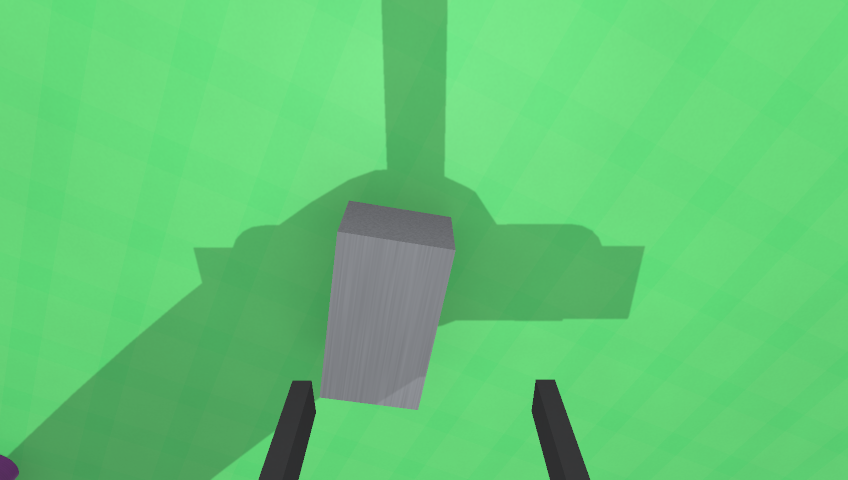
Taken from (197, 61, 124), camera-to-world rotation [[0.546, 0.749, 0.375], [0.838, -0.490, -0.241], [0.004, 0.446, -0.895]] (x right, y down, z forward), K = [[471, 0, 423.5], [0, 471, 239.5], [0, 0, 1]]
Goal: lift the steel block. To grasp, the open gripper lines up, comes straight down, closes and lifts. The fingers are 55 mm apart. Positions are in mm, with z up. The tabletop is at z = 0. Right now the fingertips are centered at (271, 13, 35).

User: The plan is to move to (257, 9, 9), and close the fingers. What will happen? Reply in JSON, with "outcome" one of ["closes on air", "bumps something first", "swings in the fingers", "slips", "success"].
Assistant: {"outcome": "success"}

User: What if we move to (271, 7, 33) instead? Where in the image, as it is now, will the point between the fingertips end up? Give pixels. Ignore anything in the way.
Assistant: (403, 396)
